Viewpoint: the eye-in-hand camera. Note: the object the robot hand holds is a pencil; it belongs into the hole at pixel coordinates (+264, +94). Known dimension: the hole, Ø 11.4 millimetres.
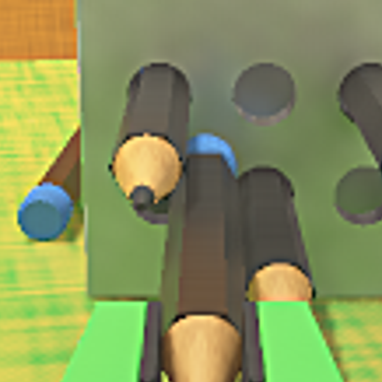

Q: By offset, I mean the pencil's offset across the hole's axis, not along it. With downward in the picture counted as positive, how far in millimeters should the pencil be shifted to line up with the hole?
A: -10 mm
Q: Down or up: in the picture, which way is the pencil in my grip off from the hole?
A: down
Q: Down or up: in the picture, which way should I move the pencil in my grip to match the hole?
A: up
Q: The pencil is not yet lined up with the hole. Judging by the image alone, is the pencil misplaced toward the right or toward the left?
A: Toward the left
